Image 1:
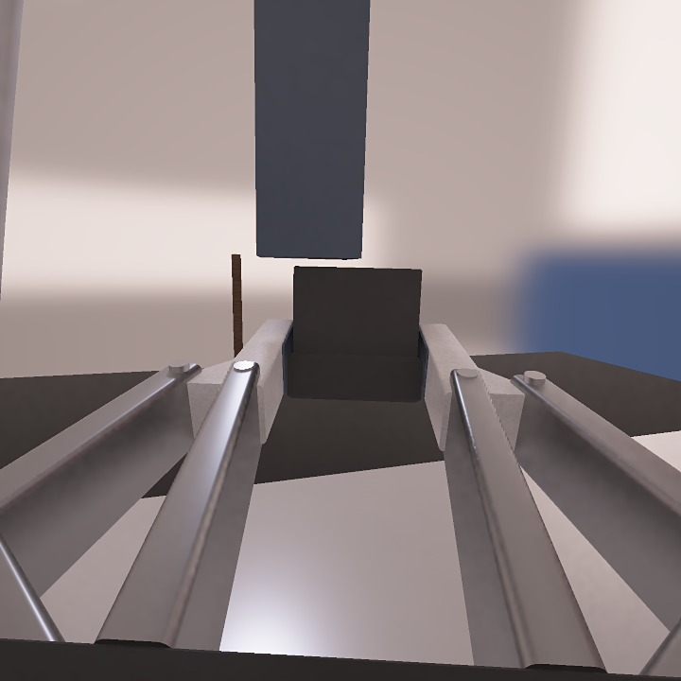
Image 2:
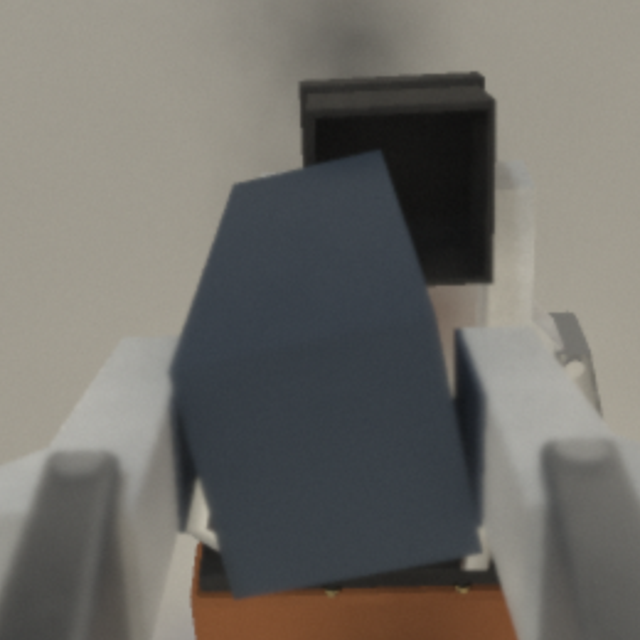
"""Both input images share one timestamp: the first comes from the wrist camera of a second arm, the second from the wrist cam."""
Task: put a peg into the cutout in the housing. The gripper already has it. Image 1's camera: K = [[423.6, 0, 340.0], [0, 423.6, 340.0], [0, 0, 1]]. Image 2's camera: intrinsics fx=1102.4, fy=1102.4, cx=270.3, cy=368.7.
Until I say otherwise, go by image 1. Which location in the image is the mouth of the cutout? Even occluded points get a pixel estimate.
[357, 267]
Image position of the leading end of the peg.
[306, 258]
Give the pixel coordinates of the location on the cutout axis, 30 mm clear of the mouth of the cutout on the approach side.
[360, 169]
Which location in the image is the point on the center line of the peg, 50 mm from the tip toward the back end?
[308, 81]
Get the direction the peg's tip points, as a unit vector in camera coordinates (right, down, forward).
[-0.02, 0.99, 0.17]
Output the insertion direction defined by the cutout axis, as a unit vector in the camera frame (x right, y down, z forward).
[-0.02, 0.99, 0.17]
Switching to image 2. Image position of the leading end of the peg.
[322, 238]
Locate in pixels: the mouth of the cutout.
[401, 199]
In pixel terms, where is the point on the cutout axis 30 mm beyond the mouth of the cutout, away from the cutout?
[414, 236]
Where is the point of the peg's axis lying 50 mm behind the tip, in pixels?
[325, 317]
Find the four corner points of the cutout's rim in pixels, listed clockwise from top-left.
[314, 117], [488, 109], [485, 277], [320, 284]
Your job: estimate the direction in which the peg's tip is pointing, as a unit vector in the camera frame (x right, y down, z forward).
[0.04, -0.35, 0.93]
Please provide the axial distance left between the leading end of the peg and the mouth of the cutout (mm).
2.5 mm
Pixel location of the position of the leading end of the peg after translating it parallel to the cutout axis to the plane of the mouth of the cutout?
[322, 235]
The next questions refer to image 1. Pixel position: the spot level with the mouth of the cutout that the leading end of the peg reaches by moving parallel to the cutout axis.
[306, 266]
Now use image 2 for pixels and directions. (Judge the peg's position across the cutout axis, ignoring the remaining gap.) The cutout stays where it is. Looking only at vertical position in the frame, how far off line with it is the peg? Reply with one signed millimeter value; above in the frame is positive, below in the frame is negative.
-7.5 mm
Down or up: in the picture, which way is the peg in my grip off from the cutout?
down
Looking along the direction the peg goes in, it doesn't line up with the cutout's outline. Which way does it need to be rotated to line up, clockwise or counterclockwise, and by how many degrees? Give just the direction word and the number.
clockwise 10.4
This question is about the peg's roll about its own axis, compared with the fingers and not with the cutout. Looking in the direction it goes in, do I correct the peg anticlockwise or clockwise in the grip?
clockwise
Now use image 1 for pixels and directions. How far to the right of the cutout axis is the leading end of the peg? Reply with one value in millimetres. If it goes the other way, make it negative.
-16.2
